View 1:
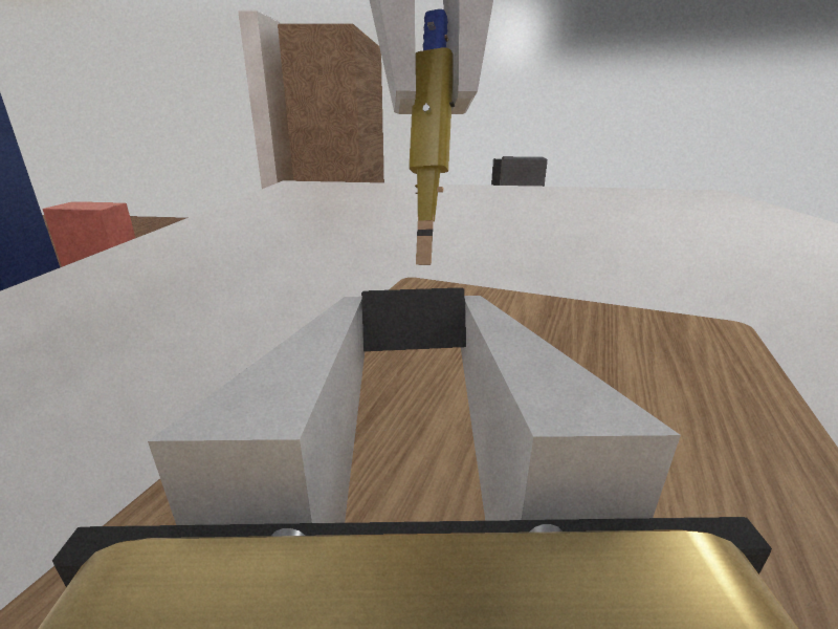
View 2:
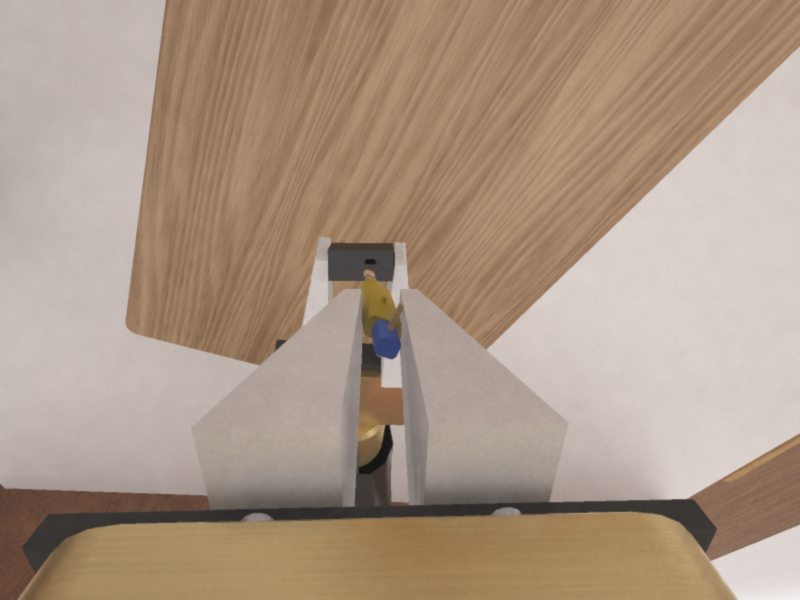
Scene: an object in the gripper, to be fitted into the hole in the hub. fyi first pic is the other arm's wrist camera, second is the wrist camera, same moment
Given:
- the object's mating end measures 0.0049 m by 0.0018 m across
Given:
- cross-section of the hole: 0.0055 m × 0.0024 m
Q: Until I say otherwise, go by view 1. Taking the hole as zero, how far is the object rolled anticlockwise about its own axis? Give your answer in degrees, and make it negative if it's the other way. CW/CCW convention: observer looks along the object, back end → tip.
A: -23
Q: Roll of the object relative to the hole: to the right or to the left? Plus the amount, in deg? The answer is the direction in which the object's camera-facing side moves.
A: left, 23°
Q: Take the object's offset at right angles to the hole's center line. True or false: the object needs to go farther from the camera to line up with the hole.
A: True
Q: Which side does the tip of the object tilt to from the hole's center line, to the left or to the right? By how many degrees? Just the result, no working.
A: left, 5°
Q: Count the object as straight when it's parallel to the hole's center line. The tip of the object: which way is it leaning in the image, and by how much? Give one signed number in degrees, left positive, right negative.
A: 5°
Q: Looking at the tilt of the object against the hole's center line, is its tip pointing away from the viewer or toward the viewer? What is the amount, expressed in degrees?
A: away, 1°
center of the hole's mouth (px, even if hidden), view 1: (425, 291)
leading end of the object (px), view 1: (424, 264)
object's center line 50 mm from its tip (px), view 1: (432, 100)
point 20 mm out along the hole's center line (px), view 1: (422, 226)
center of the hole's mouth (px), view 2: (370, 261)
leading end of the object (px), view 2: (369, 272)
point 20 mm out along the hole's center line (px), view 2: (369, 272)
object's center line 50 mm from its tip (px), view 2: (379, 314)
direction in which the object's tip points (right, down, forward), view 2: [-0.13, -0.33, 0.93]
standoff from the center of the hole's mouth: 8 mm
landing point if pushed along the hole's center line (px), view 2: (369, 268)
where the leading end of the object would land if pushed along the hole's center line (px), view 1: (425, 290)
